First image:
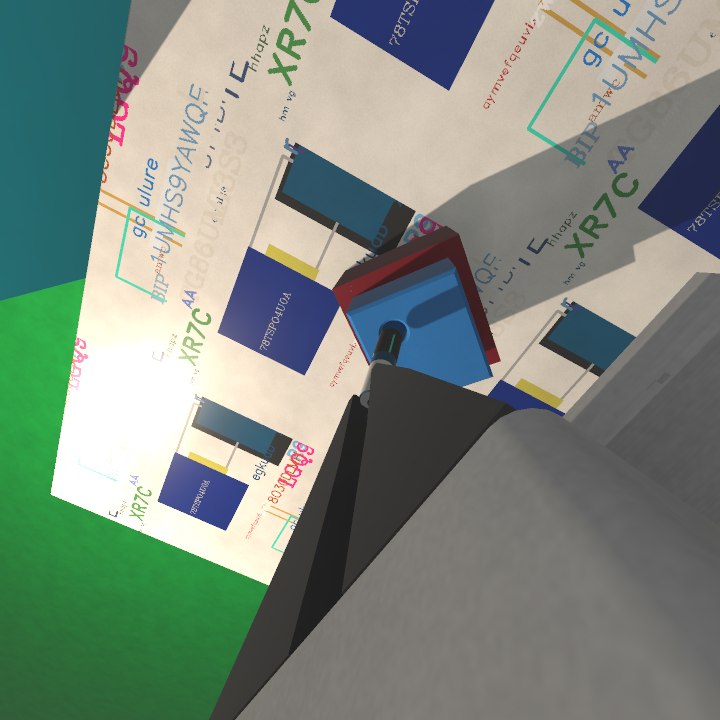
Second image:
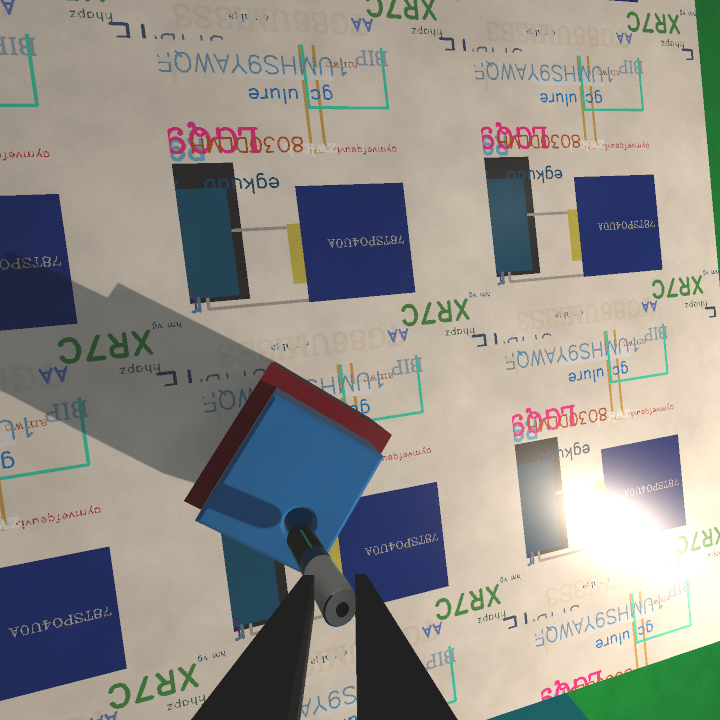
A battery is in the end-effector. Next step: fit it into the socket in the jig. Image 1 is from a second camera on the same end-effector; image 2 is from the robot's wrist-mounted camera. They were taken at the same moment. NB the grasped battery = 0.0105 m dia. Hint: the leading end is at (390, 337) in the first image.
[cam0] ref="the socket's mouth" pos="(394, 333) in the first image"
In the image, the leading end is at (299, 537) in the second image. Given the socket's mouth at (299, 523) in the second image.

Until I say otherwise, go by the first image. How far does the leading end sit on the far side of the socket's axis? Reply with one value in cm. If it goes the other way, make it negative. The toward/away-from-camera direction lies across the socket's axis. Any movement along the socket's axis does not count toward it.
-0.1
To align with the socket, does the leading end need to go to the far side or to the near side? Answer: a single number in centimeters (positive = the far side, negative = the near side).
0.1
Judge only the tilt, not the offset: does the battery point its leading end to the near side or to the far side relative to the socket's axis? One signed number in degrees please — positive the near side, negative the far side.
11.6
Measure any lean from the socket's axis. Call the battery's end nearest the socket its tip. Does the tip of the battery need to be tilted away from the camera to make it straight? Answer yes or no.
yes
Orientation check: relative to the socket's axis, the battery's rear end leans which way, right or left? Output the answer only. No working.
left
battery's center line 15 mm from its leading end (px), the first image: (385, 356)
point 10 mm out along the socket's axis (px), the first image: (393, 341)
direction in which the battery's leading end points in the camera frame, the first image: [0.22, -0.58, 0.79]
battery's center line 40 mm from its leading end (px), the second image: (336, 599)
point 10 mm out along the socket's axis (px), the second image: (299, 535)
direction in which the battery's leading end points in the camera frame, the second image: [-0.41, 0.00, 0.91]
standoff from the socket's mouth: 0.8 cm
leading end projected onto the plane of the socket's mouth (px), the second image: (299, 527)
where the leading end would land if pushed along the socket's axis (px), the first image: (391, 331)
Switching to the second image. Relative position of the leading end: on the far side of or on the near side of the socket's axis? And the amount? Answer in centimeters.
far side, 0.2 cm
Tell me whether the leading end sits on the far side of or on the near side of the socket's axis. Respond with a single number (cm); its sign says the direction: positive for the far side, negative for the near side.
0.2
